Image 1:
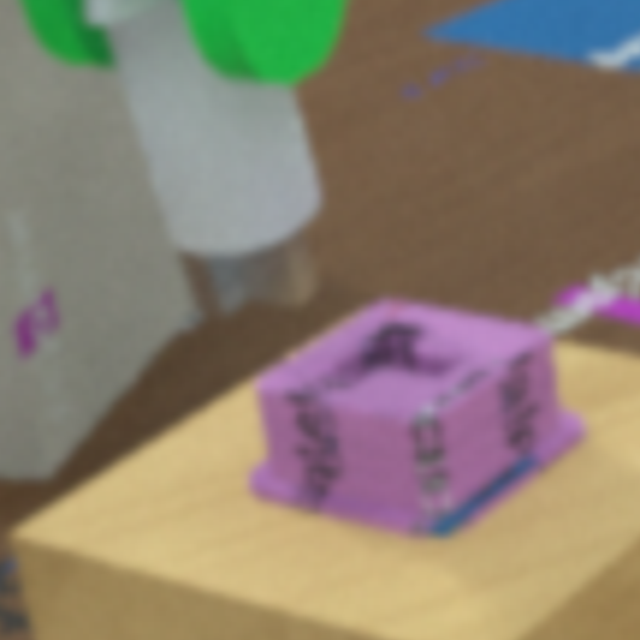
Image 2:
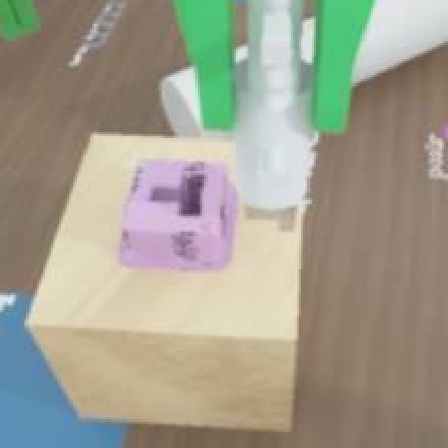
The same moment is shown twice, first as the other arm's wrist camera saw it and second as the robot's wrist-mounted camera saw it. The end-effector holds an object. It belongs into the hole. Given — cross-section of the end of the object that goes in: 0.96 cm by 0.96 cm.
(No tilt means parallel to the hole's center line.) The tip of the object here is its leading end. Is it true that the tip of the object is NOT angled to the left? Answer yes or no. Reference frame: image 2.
no
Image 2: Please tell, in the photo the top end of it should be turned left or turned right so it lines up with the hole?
left
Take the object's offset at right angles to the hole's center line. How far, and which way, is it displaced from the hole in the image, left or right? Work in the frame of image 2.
18.2 mm right
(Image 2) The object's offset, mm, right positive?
18.2 mm
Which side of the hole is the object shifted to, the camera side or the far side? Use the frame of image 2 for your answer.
The camera side, 8.4 mm.
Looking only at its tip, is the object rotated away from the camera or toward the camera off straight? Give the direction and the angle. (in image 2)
Toward the camera, 8°
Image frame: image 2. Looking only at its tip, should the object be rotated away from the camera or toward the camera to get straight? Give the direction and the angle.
Away from the camera, 8°
